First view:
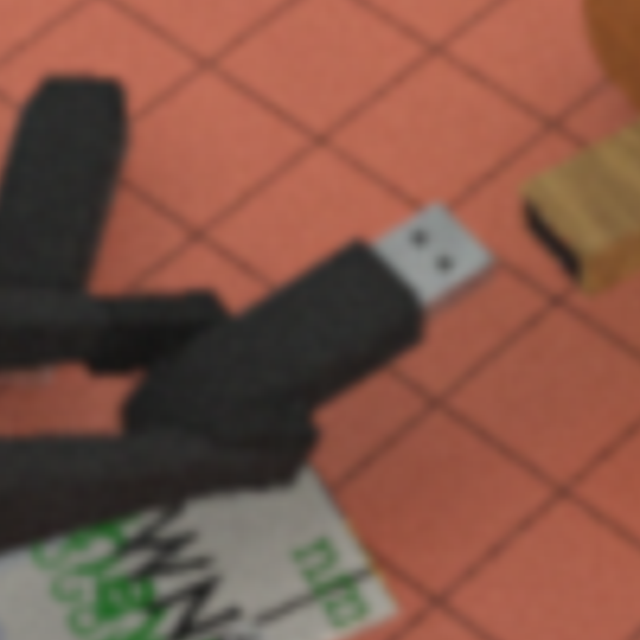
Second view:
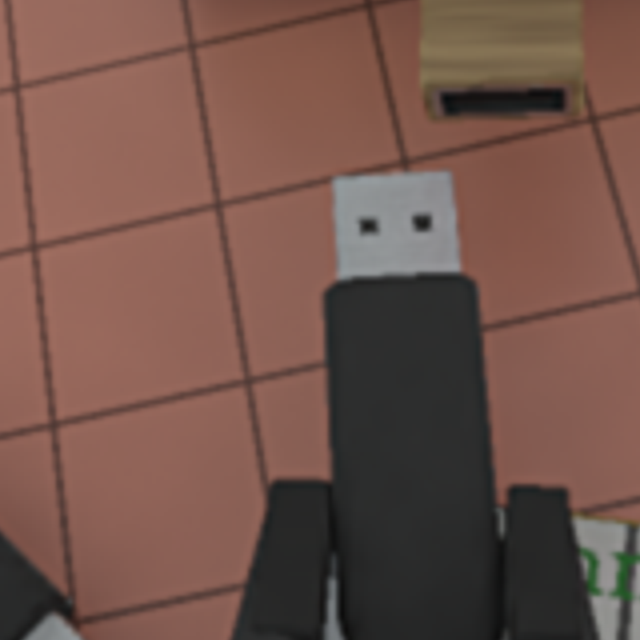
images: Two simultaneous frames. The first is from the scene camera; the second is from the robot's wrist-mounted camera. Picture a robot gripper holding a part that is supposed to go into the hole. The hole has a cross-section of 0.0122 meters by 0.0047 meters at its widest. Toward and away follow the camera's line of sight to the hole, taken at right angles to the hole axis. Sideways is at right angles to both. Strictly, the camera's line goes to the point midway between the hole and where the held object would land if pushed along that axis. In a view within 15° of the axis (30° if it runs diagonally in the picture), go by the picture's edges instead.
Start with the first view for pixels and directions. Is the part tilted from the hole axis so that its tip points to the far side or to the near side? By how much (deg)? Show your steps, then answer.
If it were straight, the part would be seen about 71° from end-on
It's seen about 68° from end-on
Its rear end leans 71 - 68 = 3° to the near side, so its tip points to the far side
=> far side, 3°

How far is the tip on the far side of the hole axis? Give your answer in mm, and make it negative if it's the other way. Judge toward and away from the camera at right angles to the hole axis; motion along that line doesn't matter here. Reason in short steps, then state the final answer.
The first view: tip at (467, 239), hole at (553, 242)
The second view: tip at (392, 182), hole at (502, 101)
Let g be the gap along the axis, d the offset away from the first view's camera, and s the offset downward in the first view
s ≈ -5.5 mm
In the first view it looks 9.5 mm out along the axis: 0.94 g + 0.34 d = 9.5
In the second view it looks -11.1 mm across the axis (right is positive): -0.6 d + 0.8 s = -11.1
Solving: g = 6.1 mm, d = 11.2 mm
=> +11.2

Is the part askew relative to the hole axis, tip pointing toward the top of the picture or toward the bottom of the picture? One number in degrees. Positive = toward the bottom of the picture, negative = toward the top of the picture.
-4

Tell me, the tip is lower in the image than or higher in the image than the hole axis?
higher
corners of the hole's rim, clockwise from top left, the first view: (525, 200), (578, 258), (580, 284), (527, 226)
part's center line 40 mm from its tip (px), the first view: (211, 404)
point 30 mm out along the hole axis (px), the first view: (350, 352)
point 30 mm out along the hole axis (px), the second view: (502, 391)
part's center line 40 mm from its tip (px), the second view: (419, 578)
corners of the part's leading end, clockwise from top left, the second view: (332, 176), (452, 169), (451, 189), (334, 196)
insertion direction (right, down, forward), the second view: [0.04, -0.92, 0.39]
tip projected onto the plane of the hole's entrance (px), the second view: (394, 130)
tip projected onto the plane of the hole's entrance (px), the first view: (506, 218)
